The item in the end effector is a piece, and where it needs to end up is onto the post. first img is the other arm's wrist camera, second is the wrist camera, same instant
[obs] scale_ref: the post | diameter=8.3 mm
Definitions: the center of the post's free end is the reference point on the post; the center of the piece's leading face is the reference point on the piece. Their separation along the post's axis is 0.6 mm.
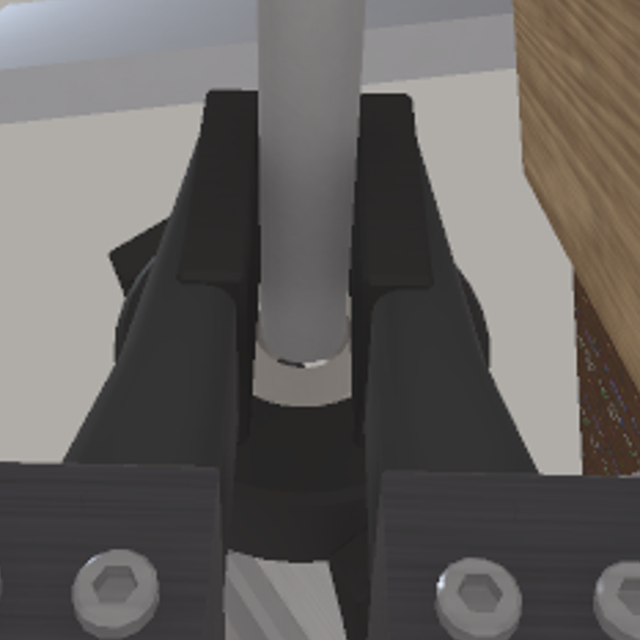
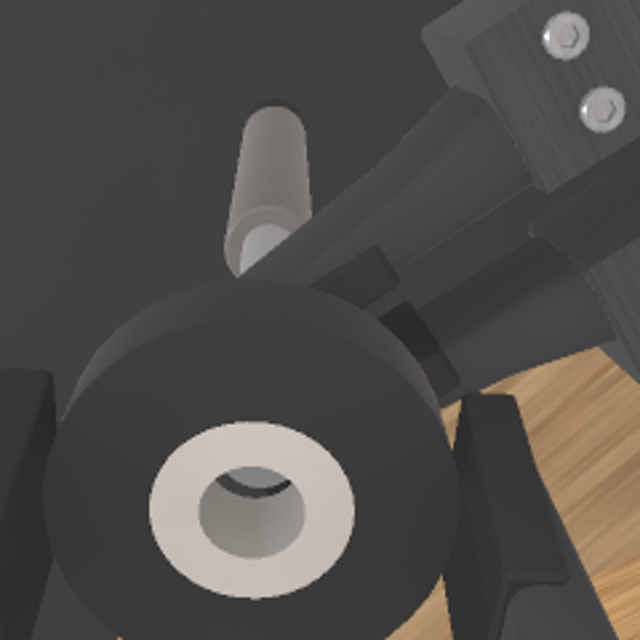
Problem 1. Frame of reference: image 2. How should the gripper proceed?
It's lined up and straight, so push it straight on.

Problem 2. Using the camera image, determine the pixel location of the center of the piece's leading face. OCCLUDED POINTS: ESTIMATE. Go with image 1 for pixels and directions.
(302, 327)

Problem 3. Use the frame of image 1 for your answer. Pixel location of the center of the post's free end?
(303, 328)

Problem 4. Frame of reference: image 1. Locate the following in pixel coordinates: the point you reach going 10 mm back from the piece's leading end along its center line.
(301, 388)

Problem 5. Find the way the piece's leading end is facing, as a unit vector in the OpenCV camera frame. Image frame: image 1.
[0.02, -0.77, -0.64]

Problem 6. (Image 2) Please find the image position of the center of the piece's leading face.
(255, 456)

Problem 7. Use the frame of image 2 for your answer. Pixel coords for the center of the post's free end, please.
(260, 451)

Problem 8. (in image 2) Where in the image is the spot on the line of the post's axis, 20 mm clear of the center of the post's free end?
(255, 567)

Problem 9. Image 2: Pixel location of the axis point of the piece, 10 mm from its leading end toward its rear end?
(252, 509)

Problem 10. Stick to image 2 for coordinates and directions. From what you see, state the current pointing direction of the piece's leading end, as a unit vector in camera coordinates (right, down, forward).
[-0.01, -0.41, 0.91]

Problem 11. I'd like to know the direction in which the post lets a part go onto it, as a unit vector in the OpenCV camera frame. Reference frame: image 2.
[-0.01, -0.41, 0.91]

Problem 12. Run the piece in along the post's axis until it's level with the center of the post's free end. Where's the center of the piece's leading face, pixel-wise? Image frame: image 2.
(255, 453)

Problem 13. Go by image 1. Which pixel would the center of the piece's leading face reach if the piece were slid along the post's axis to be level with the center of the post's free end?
(302, 323)

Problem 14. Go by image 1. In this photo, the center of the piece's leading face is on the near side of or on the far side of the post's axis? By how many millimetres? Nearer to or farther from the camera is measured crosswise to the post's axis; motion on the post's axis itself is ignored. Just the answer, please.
1 mm to the far side

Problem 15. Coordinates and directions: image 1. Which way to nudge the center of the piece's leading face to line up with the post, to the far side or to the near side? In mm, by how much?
1 mm to the near side
